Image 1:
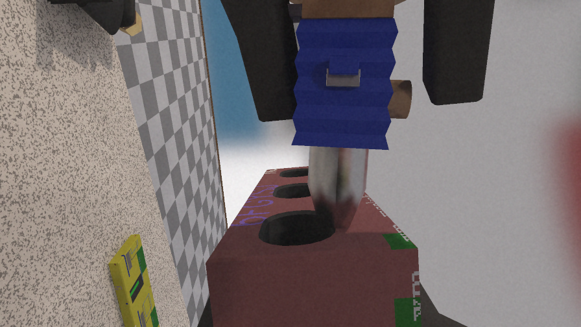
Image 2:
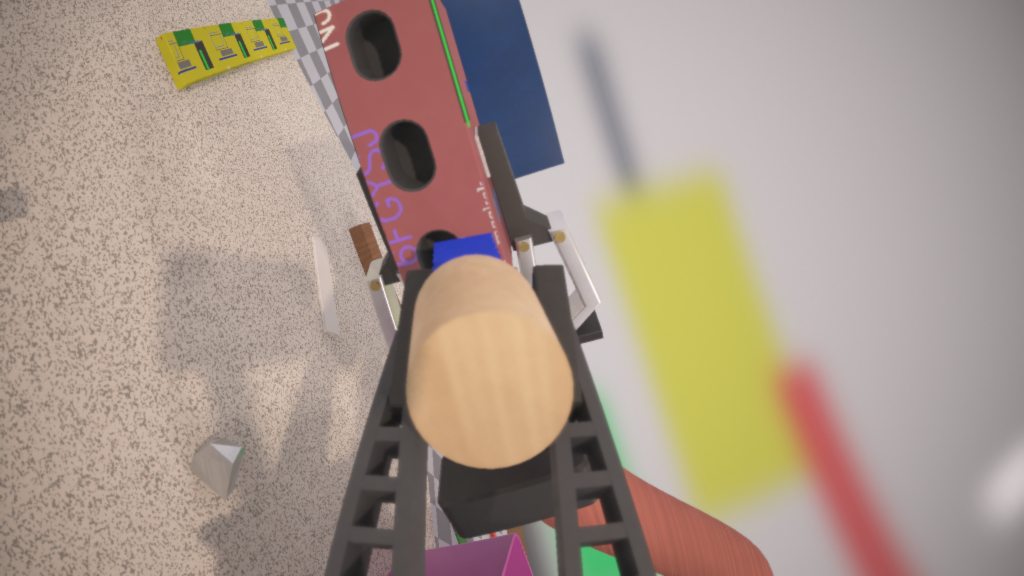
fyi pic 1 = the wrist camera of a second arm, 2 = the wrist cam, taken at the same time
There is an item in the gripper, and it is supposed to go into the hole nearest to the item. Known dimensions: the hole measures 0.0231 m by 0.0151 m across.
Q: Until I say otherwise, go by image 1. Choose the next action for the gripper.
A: Swing the item's rear end 7° left, pivoting on its tip. Roll it 7° counterclockwise, as seen from its rear end. Move the item 9 mm left. Then slide it straight in.
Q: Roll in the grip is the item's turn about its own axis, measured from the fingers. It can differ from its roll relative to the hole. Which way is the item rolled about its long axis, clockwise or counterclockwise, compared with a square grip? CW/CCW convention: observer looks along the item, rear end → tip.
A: counterclockwise
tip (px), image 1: [334, 219]
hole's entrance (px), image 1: [296, 225]
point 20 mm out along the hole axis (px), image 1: [289, 138]
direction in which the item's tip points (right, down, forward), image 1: [-0.04, 0.99, 0.13]
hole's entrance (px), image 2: [443, 262]
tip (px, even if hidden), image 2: [466, 257]
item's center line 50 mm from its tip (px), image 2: [478, 326]
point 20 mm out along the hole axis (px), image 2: [435, 286]
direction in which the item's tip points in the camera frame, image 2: [-0.15, -0.39, 0.91]
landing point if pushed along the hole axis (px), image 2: [467, 257]
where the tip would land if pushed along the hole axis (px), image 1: [334, 222]
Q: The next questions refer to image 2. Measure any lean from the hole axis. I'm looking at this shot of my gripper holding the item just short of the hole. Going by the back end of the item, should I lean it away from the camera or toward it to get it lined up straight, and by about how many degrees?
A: Away from the camera, 4°
